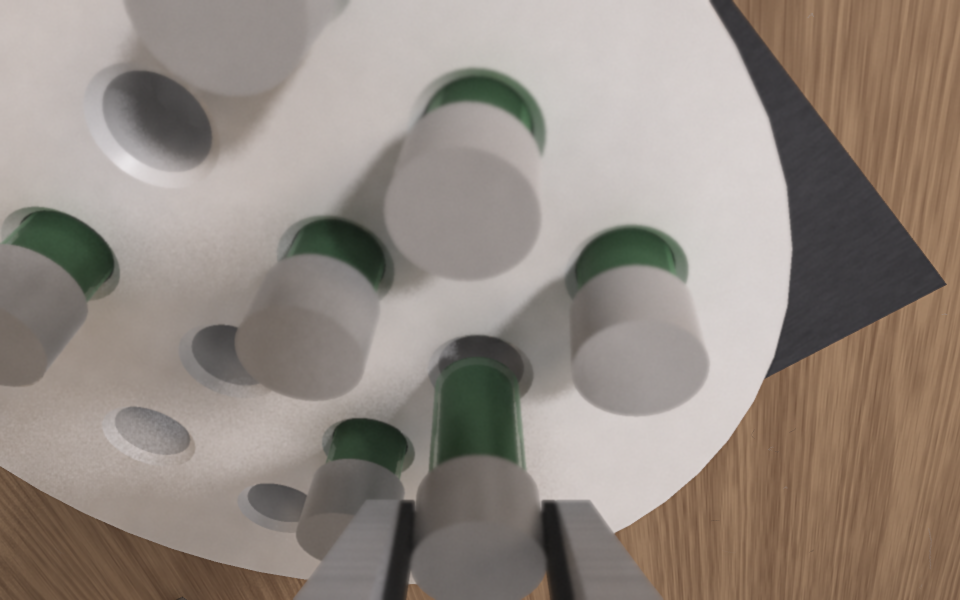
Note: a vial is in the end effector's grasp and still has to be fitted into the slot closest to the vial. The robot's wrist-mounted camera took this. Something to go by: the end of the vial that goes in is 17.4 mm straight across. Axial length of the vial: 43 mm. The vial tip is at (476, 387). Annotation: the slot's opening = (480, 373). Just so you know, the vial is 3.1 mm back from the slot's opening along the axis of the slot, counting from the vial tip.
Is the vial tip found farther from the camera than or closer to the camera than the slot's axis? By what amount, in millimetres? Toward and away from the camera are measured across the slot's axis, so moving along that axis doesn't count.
Farther, 1.0 mm
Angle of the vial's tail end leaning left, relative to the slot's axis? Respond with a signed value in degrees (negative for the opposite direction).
-4
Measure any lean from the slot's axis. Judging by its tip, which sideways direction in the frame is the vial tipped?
Left
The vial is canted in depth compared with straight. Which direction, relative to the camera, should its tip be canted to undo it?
Toward the camera
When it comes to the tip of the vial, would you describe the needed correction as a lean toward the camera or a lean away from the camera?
Toward
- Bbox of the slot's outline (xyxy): [437, 341, 523, 403]
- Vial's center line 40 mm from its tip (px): (478, 548)
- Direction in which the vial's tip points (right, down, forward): [-0.01, -0.53, 0.85]
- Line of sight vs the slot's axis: 45 degrees
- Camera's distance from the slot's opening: 14.6 cm
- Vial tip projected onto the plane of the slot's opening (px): (478, 377)
